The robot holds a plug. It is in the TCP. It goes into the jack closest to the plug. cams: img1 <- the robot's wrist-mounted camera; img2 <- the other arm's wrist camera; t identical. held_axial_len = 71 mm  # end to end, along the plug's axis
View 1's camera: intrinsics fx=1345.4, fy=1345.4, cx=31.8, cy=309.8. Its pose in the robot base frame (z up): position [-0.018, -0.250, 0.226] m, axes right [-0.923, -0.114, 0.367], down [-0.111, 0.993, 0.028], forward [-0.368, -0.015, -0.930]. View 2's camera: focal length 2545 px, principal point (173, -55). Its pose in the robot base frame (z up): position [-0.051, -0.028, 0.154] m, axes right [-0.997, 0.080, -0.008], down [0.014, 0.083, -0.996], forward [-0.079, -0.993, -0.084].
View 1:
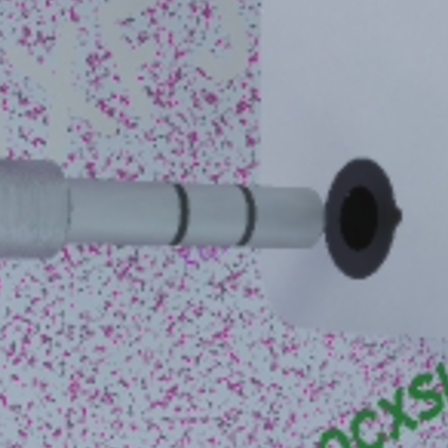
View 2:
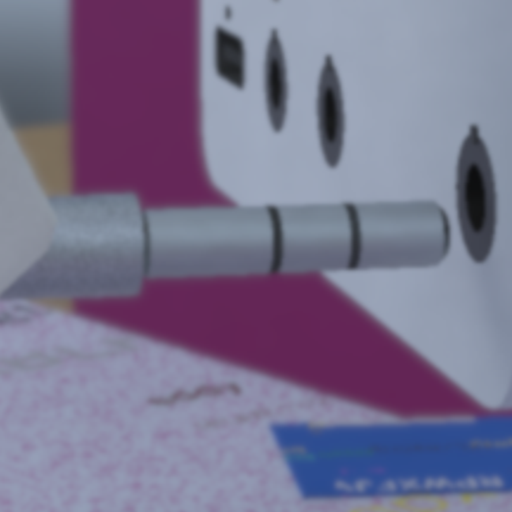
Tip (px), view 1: (314, 218)
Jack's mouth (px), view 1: (358, 218)
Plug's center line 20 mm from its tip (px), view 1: (142, 213)
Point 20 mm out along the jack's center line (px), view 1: (186, 214)
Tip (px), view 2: (443, 233)
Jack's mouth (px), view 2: (475, 197)
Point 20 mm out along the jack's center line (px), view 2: (272, 206)
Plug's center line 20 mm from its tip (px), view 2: (239, 240)
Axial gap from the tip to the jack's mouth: 3.2 mm
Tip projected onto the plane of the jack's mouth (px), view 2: (475, 231)
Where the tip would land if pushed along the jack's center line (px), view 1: (340, 219)

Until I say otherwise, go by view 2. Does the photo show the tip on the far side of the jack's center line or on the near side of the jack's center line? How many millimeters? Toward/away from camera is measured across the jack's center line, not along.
0.7 mm to the far side

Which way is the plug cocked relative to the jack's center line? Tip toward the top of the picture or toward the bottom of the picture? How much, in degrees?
1° down
